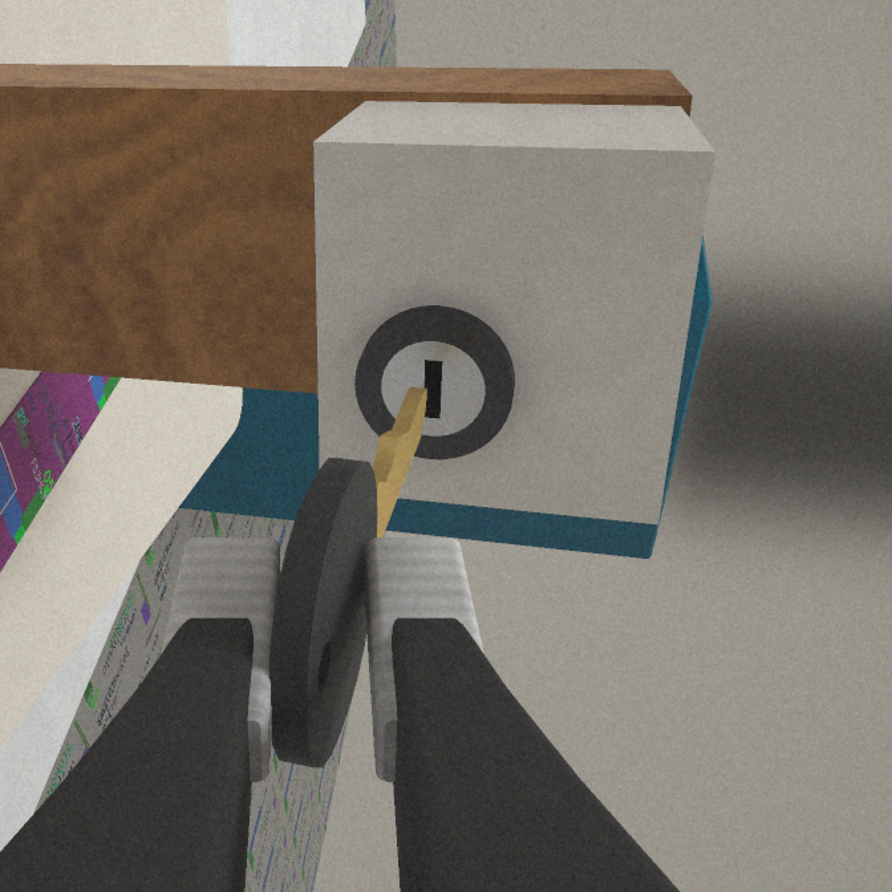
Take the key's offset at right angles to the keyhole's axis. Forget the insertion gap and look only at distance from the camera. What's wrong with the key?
Too close to the camera.
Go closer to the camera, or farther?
Farther.
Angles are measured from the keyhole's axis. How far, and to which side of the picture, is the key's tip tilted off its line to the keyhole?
2° to the right
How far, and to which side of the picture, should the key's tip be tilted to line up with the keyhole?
2° to the left
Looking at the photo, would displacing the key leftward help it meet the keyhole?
No
